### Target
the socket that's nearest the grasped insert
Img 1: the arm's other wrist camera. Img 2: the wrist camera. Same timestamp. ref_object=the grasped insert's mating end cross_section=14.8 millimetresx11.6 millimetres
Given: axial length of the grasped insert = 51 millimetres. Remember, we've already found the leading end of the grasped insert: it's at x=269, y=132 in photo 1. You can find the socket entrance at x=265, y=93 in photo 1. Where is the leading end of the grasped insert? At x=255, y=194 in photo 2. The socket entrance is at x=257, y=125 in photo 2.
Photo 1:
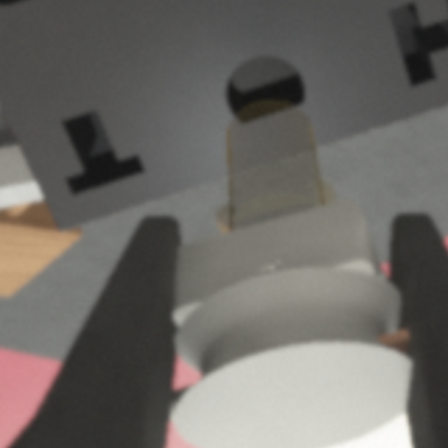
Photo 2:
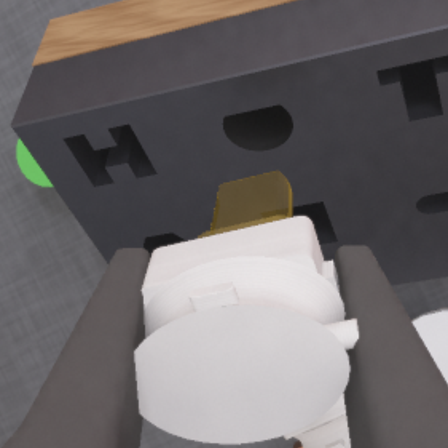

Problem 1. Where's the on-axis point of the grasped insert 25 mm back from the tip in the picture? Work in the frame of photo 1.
x=280, y=243
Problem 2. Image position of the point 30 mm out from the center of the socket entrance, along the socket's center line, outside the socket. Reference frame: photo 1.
x=272, y=157
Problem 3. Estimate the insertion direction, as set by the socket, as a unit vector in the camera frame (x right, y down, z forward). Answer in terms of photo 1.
[-0.06, -0.32, 0.94]
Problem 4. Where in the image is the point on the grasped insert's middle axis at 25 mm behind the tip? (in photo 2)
x=247, y=266
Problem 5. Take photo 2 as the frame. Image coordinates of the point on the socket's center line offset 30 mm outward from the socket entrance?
x=253, y=232
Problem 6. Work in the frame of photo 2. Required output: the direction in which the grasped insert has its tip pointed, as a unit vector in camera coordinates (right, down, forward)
[0.07, -0.40, 0.91]
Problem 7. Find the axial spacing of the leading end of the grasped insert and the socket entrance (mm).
20.1
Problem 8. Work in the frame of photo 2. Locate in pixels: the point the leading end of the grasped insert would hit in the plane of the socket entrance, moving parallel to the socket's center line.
x=258, y=126
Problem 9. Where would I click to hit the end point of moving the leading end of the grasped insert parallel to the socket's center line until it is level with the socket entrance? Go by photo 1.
x=265, y=92
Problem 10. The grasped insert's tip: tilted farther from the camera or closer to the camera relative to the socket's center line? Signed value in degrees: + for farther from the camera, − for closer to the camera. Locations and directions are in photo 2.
18.4
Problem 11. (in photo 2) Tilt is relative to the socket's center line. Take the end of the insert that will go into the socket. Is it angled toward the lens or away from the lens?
Away from the lens
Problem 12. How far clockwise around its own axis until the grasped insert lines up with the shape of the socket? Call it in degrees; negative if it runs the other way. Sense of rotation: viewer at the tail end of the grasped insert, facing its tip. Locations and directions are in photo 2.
0.0
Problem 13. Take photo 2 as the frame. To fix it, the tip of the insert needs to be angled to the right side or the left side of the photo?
It needs to be angled to the left side.
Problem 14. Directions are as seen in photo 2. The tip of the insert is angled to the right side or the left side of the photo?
It is angled to the right side.
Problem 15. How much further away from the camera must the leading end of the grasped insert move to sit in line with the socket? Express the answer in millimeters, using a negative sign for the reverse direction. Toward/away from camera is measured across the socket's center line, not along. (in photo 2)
-0.2
